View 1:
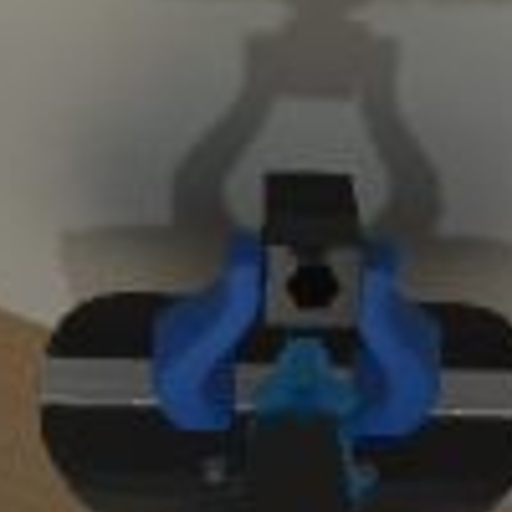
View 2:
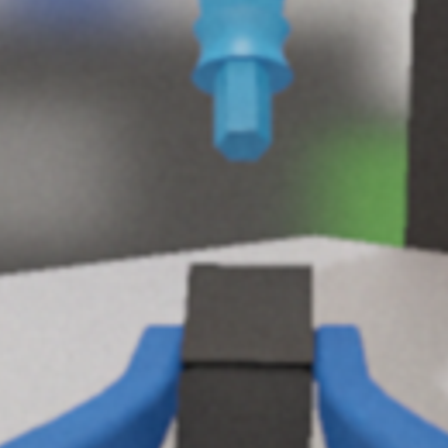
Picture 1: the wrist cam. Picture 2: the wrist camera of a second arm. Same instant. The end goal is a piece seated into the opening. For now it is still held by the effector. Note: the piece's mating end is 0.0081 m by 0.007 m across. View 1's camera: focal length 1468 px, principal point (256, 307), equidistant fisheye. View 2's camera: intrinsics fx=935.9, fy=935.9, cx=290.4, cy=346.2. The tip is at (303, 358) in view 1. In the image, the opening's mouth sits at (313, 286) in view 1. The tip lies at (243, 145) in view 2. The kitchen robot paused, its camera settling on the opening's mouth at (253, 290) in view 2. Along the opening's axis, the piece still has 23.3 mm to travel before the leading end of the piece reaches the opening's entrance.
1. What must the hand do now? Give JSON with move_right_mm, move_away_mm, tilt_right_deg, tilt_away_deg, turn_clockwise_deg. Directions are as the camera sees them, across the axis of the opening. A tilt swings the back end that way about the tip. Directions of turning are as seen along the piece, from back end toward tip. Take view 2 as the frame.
{"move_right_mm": 2.4, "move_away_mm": 1.3, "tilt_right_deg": 3, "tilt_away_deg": -1, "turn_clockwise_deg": 1}
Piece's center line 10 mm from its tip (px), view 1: (302, 389)
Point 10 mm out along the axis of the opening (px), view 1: (315, 312)
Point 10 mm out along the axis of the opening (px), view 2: (256, 228)
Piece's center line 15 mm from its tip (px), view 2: (242, 67)
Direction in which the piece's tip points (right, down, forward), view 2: [0.03, 0.88, -0.47]
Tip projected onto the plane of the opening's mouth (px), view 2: (236, 285)
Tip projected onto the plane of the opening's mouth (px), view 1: (299, 294)
